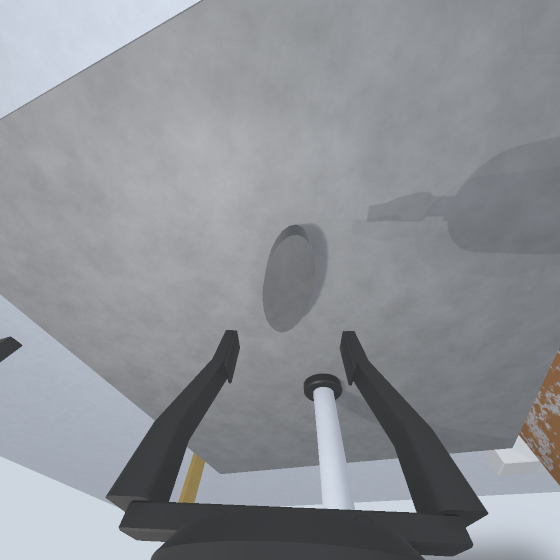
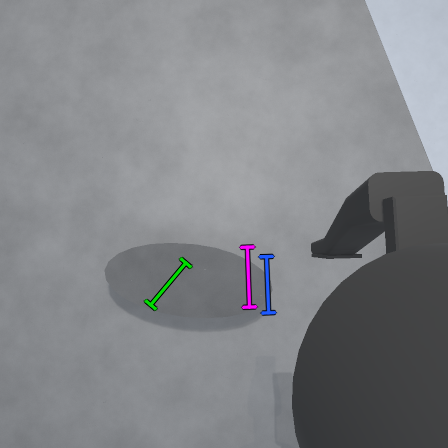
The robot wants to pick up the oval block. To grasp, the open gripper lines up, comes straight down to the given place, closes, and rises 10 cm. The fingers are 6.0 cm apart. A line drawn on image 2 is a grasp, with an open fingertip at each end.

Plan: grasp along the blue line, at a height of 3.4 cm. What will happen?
It slips out as the fingers close.
